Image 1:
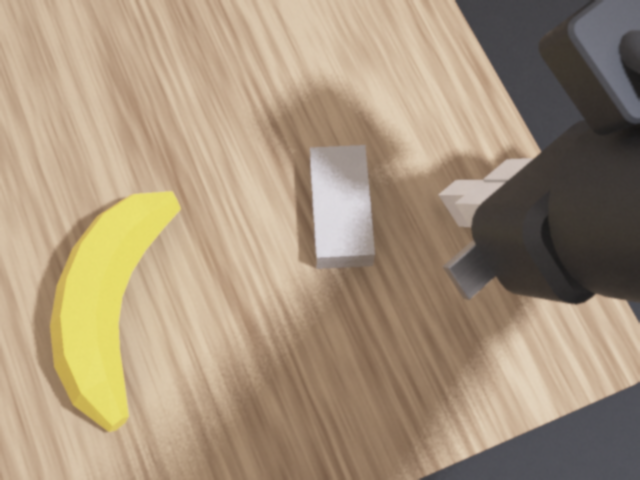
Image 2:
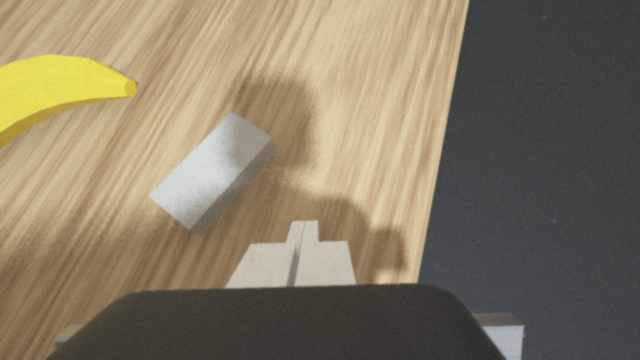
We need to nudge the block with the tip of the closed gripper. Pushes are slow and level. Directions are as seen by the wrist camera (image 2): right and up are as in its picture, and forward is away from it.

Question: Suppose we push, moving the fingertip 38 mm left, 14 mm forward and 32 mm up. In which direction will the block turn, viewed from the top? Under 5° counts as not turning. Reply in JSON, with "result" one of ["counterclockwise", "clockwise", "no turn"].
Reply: {"result": "counterclockwise"}

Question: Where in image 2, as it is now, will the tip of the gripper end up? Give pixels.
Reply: (234, 173)
